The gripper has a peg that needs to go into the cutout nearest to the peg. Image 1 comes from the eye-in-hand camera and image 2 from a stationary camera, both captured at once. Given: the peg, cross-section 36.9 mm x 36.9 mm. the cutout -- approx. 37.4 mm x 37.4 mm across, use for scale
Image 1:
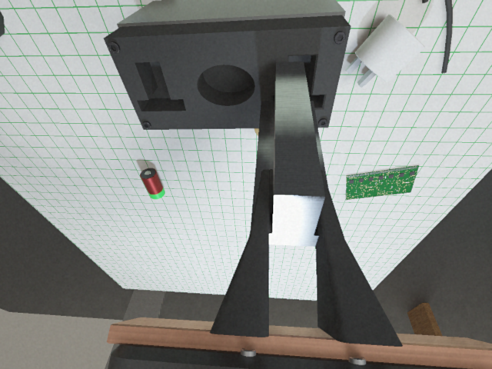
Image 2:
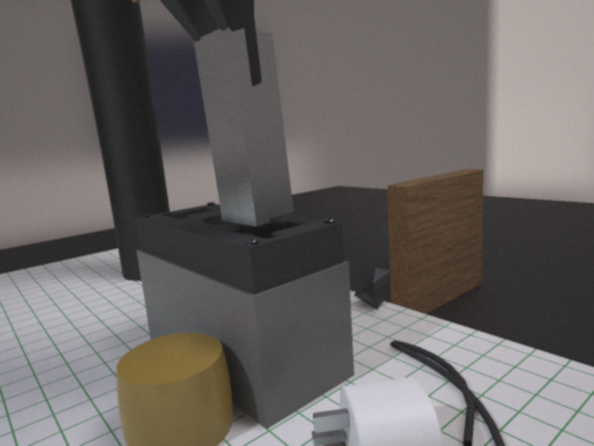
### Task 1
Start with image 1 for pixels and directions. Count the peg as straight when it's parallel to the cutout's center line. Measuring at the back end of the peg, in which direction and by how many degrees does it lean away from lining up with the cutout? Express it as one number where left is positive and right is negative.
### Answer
+2°

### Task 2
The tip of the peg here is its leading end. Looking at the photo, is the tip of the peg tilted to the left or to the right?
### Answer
To the right.

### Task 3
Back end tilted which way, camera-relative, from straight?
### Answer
Away from the camera.

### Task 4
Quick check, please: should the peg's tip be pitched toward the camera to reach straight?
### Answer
No

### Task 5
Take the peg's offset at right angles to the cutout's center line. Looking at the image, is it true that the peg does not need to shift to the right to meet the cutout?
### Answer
No
